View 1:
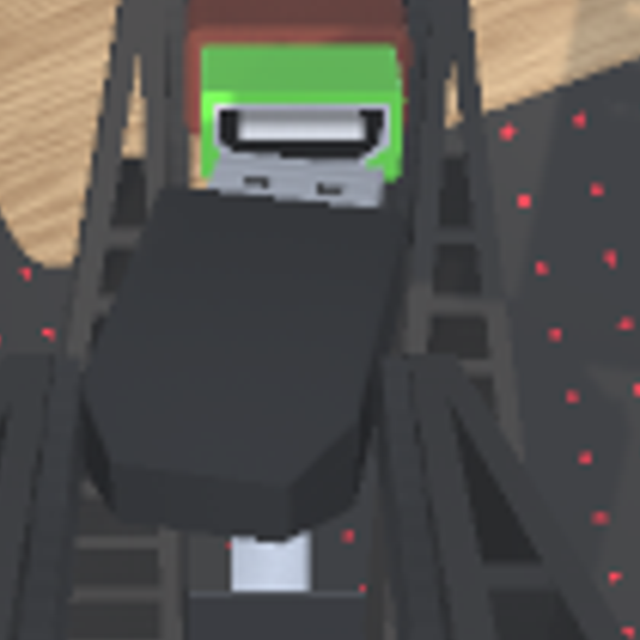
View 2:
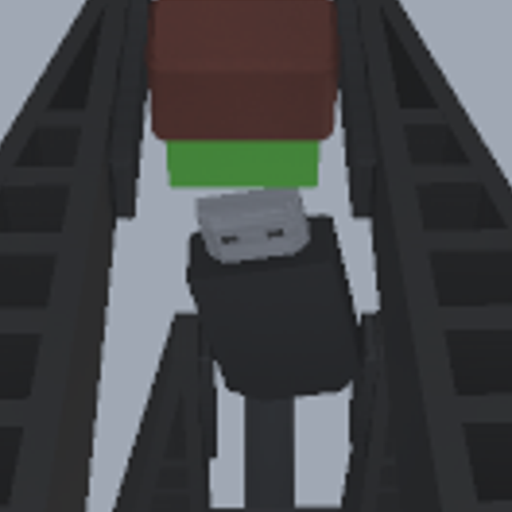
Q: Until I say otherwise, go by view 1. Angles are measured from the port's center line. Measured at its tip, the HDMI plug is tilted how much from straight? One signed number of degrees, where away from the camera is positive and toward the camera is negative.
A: -6.0°
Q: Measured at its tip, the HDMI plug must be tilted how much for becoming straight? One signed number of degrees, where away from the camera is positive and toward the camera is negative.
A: +6.0°
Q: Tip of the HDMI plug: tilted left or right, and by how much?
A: Right by 12.5°
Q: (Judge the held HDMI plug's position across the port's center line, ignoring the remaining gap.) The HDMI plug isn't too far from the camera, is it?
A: No, it isn't.
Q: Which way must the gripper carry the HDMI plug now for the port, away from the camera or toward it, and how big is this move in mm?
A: Away from the camera, 1.7 mm.
